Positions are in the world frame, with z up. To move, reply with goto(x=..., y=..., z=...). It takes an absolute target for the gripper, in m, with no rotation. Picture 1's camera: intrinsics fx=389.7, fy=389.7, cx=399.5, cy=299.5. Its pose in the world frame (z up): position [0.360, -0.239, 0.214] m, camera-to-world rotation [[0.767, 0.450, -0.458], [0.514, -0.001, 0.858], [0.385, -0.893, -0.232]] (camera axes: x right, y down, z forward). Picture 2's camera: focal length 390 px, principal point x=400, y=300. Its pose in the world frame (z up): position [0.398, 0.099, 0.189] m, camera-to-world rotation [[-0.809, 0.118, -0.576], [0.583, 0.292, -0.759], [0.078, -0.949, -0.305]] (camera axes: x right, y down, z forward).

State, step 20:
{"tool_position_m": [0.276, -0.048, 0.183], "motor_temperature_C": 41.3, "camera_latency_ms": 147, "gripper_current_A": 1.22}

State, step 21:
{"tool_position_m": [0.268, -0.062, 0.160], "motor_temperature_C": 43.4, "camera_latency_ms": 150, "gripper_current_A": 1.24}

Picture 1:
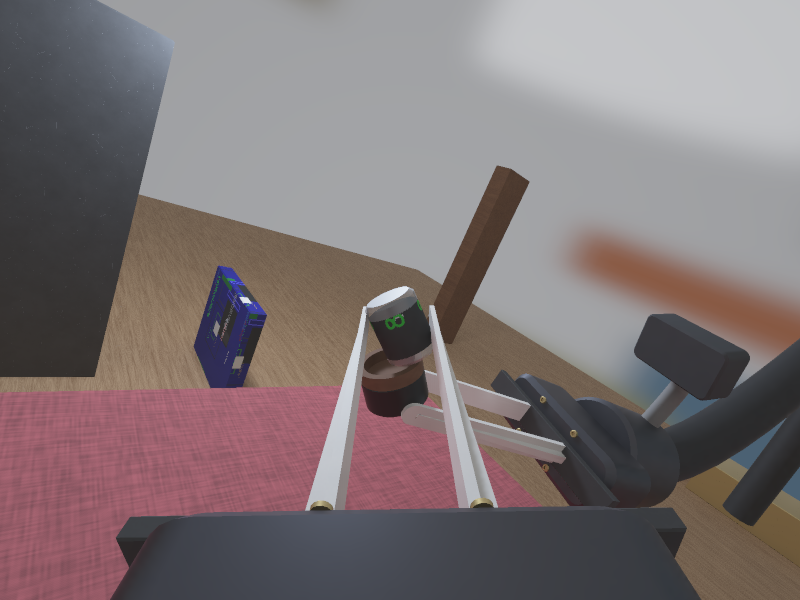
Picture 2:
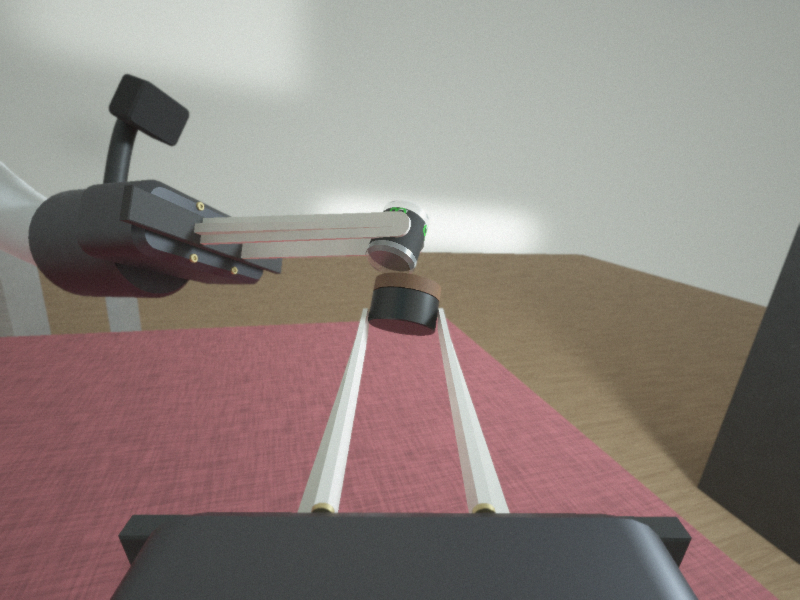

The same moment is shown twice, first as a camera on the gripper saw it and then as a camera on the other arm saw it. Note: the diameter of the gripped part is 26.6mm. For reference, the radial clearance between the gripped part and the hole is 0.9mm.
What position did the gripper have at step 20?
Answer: [0.276, -0.048, 0.183]
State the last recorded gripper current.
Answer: 1.24 A
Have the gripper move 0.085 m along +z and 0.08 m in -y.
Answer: goto(x=0.268, y=-0.142, z=0.245)
